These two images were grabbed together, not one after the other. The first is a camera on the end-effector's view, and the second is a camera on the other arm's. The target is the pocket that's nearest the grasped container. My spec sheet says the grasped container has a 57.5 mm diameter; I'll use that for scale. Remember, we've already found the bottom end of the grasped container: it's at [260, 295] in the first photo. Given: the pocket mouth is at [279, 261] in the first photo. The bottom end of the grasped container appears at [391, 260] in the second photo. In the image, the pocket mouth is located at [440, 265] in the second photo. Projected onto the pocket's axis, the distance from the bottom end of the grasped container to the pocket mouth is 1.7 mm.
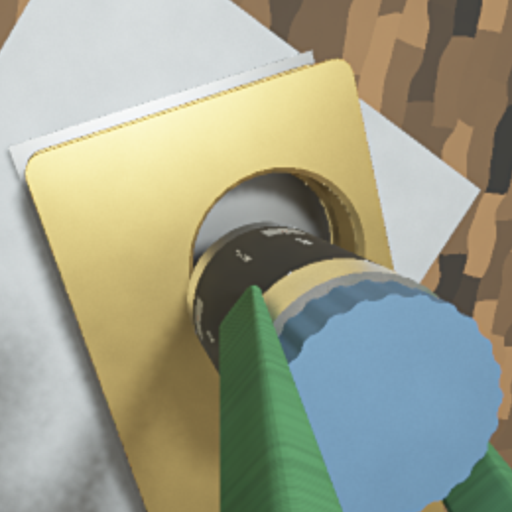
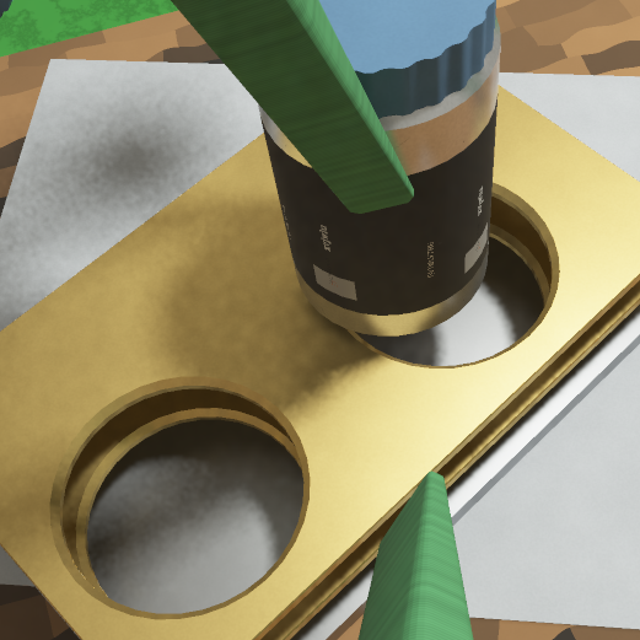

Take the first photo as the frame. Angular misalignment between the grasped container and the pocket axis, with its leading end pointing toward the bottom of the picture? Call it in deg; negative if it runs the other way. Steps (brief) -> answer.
Leading end at [260, 295]
50 mm back along its center line: [314, 343]
If it were straight, that would be at [323, 345]
The difference has a component of 2.4 px toward the top of the picture
At about 3.21 px/mm, that's 2.4 / 3.21 = 0.7 mm
Its tail end leans asin(0.7 / 50) = 1° that way, so its leading end points toward the bottom of the picture
Answer: 1

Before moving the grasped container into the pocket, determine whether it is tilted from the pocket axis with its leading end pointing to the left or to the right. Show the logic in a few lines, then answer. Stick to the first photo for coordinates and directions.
Leading end at [260, 295]
50 mm back along its center line: [314, 343]
If it were straight, that would be at [323, 345]
The difference has a component of 8.9 px to the left
At about 3.17 px/mm, that's 8.9 / 3.17 = 2.8 mm
Its tail end leans asin(2.8 / 50) = 3° that way, so its leading end points to the right
Answer: right

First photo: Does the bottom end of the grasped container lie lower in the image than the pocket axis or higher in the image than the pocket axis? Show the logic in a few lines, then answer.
Leading end at [260, 295], pocket at [279, 261]
Gap along the axis ≈ 1.7 mm
Pushed straight in, it lands at [259, 294]
Its miss has a component of 32.3 px toward the bottom of the picture
Scale that way ≈ 2.54 px/mm
Offset = 32.3 / 2.54 = 12.7 mm
Answer: lower
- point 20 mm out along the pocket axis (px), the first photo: [302, 274]
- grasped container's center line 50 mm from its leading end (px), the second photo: [381, 133]
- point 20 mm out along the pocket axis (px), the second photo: [441, 223]
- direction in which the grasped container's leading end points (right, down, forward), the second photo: [0.05, 0.46, 0.88]
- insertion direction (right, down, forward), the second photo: [0.04, 0.41, 0.91]
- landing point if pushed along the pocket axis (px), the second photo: [391, 264]

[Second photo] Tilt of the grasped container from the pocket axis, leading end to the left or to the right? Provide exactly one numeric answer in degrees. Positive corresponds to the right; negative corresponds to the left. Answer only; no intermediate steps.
1
